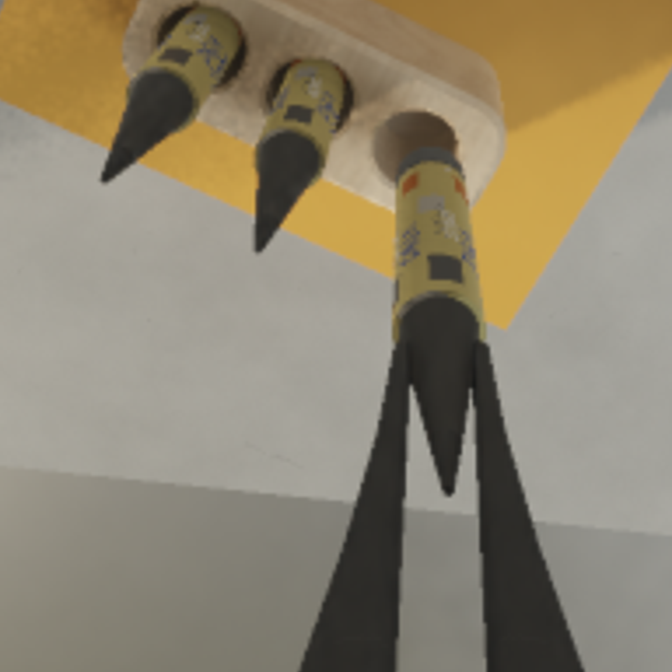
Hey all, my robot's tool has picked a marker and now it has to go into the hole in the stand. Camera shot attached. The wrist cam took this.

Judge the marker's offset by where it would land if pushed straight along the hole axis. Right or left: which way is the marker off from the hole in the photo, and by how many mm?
Right, 3.6 mm
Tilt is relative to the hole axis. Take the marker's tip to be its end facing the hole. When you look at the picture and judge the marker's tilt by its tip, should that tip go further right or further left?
The tip should go further right.
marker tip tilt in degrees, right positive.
-2
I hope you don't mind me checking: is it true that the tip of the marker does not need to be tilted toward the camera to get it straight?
No
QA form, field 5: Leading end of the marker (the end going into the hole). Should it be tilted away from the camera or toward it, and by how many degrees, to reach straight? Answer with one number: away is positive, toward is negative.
-3°
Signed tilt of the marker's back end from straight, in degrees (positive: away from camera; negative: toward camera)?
-3°
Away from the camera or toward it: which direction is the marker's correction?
Away from the camera.
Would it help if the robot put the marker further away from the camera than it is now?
Yes
